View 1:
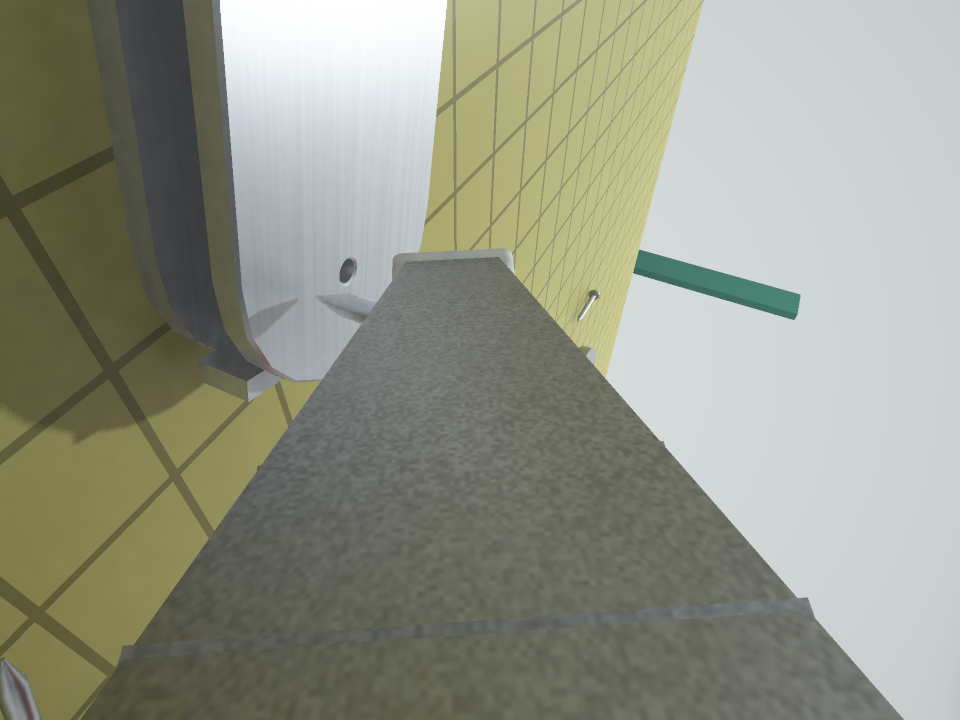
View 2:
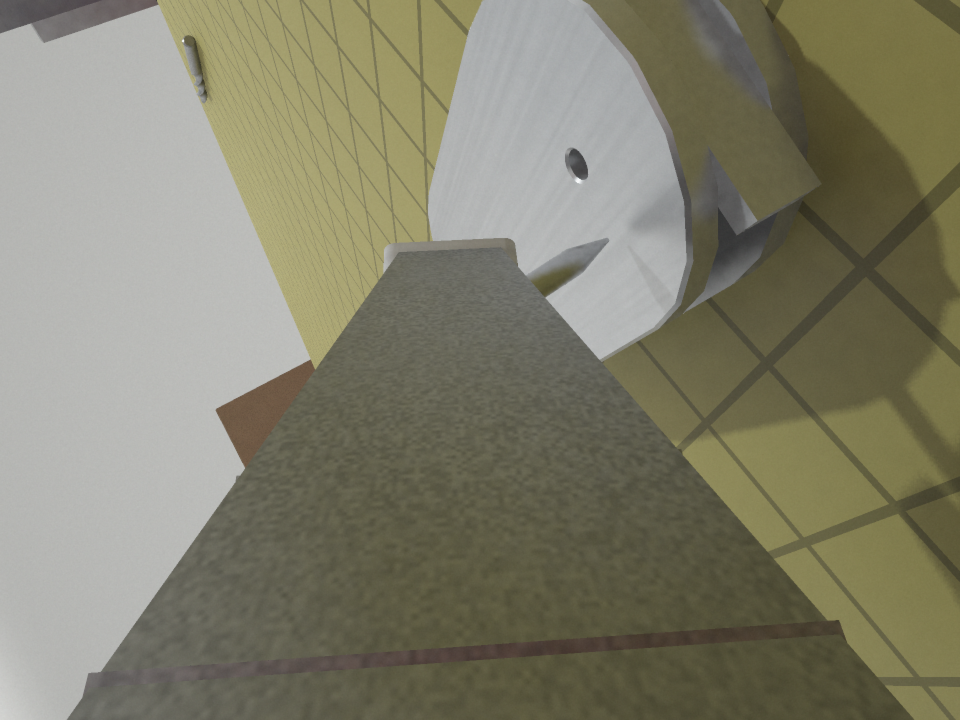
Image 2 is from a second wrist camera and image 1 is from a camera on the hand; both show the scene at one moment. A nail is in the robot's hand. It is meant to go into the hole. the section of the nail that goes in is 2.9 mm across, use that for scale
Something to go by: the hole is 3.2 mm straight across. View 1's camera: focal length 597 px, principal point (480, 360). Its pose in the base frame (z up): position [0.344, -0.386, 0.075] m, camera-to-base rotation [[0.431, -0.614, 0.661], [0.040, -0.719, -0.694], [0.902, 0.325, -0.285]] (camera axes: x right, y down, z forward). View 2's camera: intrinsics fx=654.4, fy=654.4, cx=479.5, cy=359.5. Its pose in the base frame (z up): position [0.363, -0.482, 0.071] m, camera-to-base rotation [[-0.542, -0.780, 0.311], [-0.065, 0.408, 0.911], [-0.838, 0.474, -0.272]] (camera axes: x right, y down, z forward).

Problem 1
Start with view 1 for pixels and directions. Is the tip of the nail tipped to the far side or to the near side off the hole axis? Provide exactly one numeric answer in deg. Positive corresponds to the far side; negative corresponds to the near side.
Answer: 5
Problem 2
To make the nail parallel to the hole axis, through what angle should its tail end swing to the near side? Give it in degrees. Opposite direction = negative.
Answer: -5
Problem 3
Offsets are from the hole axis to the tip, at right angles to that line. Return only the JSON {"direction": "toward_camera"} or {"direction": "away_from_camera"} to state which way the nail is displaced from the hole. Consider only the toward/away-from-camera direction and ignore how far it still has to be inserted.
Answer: {"direction": "toward_camera"}
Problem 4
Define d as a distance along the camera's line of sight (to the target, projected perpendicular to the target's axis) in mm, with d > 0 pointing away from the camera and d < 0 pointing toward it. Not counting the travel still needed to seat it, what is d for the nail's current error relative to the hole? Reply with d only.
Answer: -7.0
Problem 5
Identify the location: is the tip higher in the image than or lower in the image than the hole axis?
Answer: lower
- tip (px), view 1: (316, 296)
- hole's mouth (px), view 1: (348, 271)
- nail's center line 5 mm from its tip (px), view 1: (351, 307)
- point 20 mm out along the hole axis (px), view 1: (492, 320)
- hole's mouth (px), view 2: (576, 165)
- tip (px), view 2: (607, 239)
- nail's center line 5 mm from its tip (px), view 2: (568, 265)
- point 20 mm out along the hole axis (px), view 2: (404, 250)
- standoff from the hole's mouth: 1.4 mm
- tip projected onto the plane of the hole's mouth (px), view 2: (618, 233)
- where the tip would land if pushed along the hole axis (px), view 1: (306, 293)
